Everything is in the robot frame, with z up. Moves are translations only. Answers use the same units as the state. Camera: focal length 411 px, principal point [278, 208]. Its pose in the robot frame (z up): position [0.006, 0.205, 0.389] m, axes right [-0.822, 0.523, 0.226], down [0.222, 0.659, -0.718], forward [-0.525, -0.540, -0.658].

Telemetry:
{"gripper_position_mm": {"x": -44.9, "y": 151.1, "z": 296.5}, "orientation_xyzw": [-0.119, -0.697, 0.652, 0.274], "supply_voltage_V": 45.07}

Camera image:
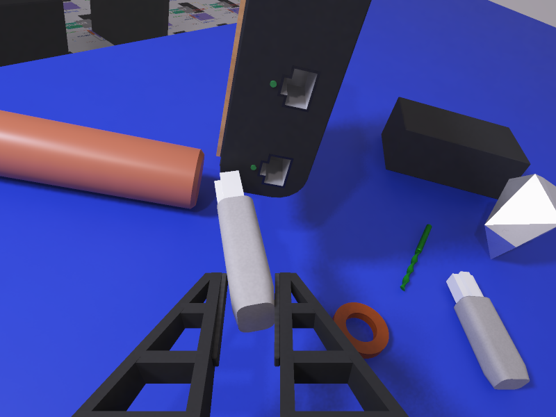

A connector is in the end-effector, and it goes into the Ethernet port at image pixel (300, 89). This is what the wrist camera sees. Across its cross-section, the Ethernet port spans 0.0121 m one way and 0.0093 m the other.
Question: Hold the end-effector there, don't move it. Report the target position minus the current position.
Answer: {"x": 0.0, "y": 0.0, "z": 0.0}
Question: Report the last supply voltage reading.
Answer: 45.07 V
